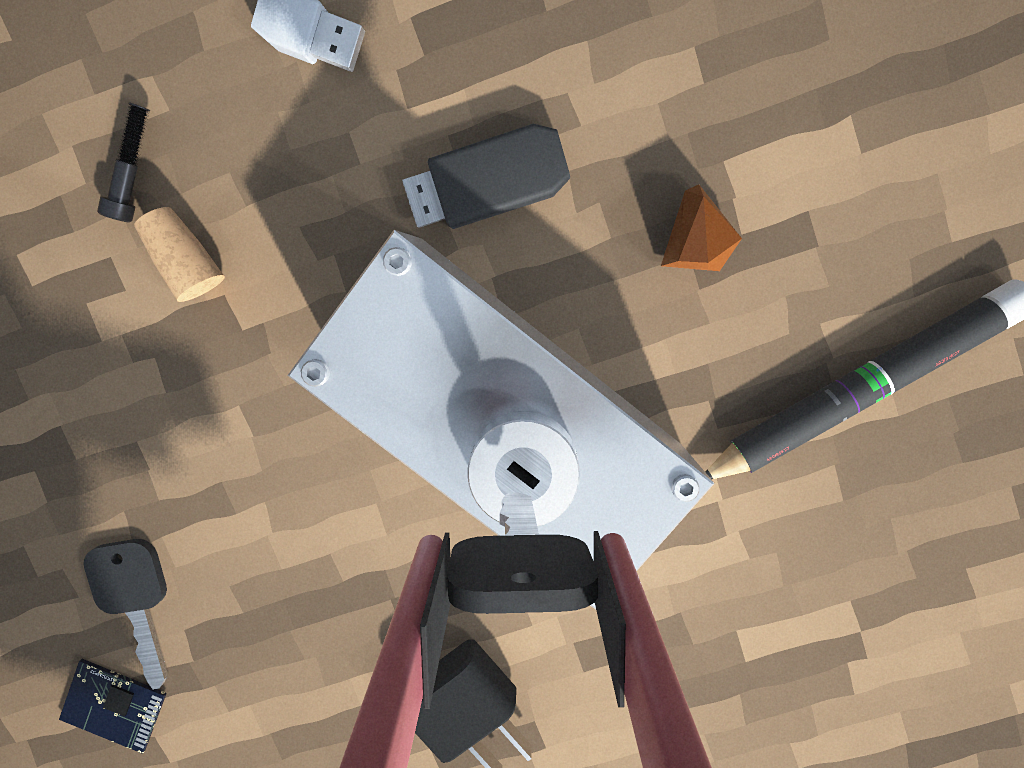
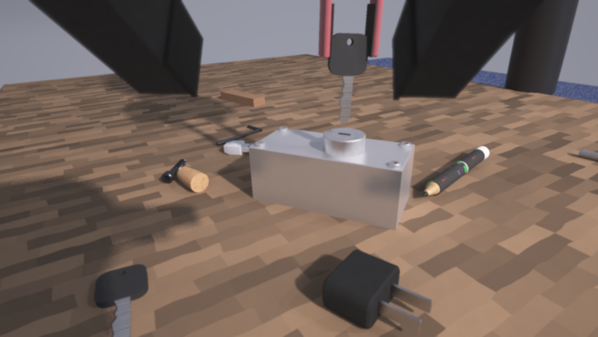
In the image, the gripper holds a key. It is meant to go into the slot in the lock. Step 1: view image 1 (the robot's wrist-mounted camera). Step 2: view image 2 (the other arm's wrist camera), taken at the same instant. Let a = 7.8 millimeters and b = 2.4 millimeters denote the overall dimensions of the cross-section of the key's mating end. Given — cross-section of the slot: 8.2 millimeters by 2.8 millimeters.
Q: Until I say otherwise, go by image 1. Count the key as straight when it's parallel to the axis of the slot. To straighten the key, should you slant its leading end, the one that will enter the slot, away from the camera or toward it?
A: toward
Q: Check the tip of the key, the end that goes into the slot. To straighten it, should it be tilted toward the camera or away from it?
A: Toward the camera
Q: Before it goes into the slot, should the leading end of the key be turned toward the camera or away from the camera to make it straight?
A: toward
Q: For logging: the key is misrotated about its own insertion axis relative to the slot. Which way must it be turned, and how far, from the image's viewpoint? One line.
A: clockwise 39 degrees
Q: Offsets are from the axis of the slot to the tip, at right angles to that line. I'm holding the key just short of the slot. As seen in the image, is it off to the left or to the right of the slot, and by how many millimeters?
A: To the left, 1.9 mm
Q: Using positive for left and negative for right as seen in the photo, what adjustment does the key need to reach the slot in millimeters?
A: -1.9 mm
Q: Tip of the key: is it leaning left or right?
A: Left.
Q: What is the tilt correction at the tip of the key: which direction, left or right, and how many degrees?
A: Right, 4°
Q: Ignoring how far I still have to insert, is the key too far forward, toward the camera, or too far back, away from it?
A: It's too far back.
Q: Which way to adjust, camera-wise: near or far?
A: Near.
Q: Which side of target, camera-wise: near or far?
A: Far.
